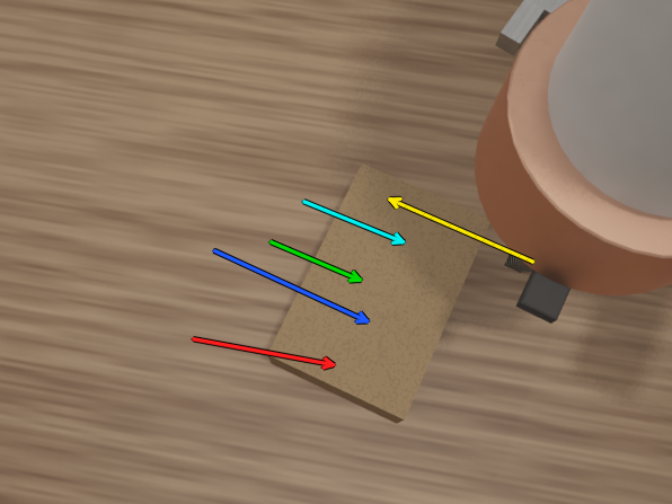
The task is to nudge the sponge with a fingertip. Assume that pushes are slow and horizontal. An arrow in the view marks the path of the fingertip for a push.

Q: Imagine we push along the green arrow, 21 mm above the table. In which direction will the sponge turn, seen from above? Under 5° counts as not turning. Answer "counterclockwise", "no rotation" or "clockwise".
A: no rotation
